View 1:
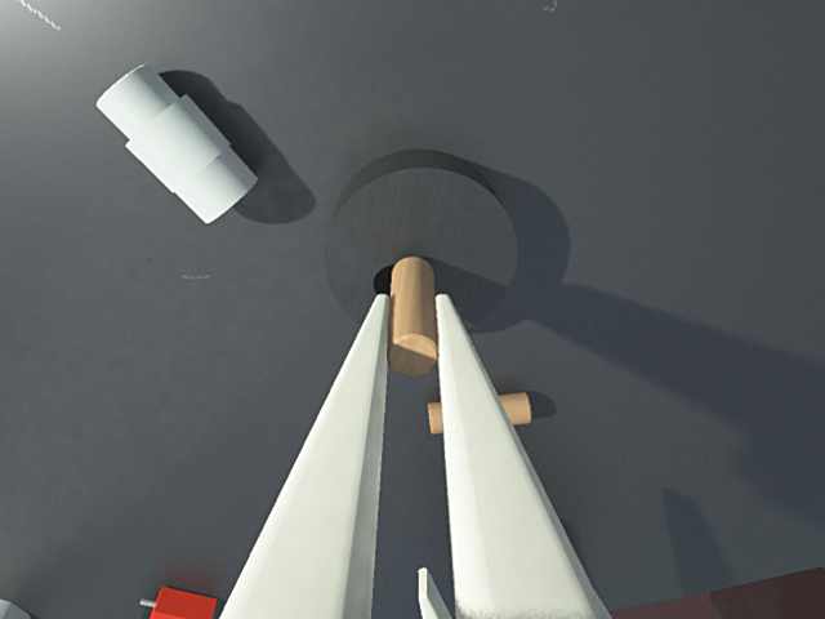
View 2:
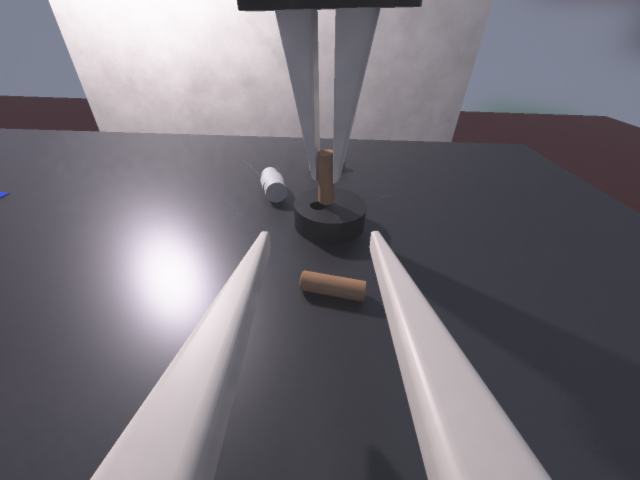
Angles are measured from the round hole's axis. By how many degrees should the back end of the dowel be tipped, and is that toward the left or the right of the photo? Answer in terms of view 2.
3°, toward the right.
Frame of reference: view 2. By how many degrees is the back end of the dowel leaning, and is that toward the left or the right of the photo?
3°, toward the left.
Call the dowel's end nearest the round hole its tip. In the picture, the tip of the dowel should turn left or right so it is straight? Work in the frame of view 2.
left
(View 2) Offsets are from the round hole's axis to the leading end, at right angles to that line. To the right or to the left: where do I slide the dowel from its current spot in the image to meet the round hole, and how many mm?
To the left, 7.0 mm
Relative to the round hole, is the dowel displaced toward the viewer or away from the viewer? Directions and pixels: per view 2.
Away from the viewer
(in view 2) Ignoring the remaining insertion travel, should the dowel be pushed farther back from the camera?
No.
